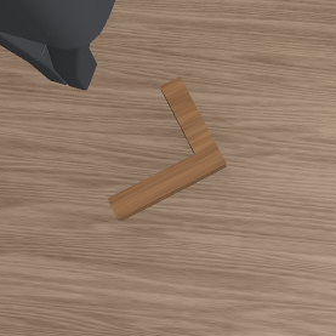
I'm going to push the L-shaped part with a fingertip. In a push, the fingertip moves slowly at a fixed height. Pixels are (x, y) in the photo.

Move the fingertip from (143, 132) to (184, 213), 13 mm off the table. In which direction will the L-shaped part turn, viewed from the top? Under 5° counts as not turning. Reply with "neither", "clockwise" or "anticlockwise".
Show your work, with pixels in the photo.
In the photo, it goes mostly down.
The center of mass is at (176, 155).
The push's line passes left of the center of mass.
Pushing down, left of the center of mass, turns it counterclockwise.
Answer: anticlockwise
